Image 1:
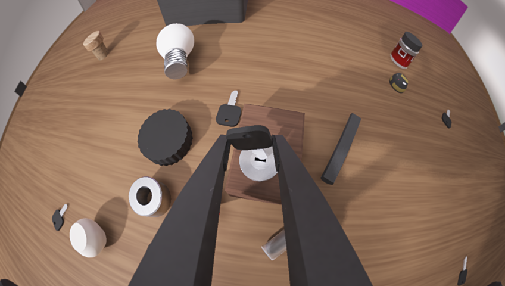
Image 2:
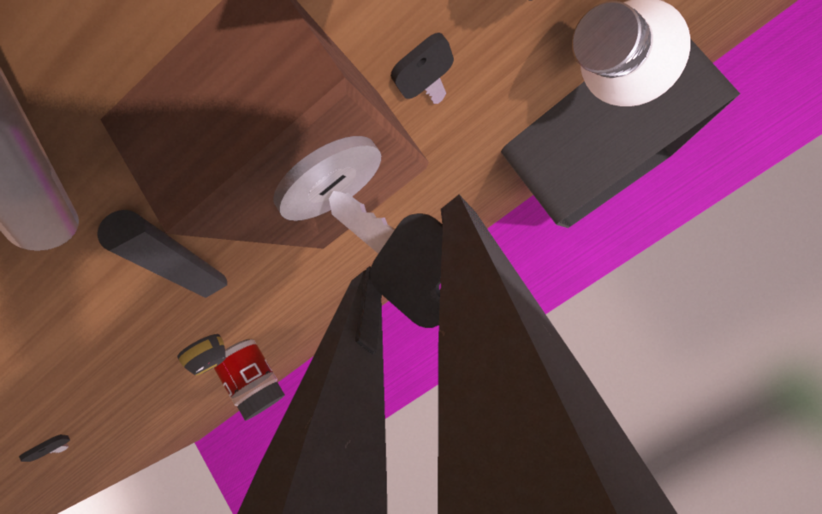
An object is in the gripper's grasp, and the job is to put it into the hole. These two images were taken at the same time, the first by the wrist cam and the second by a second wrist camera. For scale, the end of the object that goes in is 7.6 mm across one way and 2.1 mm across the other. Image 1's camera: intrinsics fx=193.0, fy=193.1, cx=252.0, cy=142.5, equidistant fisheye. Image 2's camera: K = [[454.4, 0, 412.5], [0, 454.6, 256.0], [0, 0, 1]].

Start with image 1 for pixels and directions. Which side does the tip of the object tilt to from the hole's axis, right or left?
right
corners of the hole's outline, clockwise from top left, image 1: [254, 157], [266, 159], [265, 162], [254, 160]
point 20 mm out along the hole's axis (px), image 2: [376, 251]
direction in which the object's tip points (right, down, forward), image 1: [0.27, 0.40, 0.87]
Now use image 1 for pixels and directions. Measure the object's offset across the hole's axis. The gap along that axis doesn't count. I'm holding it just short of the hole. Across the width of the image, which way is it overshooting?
To the right.
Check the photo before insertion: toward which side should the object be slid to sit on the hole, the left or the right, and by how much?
The left, 1.5 mm
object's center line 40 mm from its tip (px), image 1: [244, 130]
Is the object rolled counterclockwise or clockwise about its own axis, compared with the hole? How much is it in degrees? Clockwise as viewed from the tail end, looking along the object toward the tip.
counterclockwise, 10°
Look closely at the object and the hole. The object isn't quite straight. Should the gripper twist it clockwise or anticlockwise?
clockwise
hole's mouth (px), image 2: [332, 185]
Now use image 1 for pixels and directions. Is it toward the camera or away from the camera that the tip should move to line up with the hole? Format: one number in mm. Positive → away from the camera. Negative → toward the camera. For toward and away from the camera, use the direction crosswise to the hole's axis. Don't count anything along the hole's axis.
-1.1
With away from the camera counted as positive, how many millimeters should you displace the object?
-1.1 mm
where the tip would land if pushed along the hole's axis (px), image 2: [330, 189]
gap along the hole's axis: 1.6 mm
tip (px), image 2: [333, 194]
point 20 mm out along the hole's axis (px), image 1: [261, 149]
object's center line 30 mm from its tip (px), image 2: [424, 270]
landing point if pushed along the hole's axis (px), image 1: [262, 158]
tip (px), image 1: [262, 157]
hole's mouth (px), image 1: [260, 159]
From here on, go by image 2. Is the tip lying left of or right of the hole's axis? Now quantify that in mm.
left, 1.1 mm
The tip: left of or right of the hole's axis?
left
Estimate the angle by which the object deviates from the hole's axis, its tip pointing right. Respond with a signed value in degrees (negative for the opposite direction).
-15
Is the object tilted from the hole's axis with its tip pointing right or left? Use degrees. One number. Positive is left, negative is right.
15
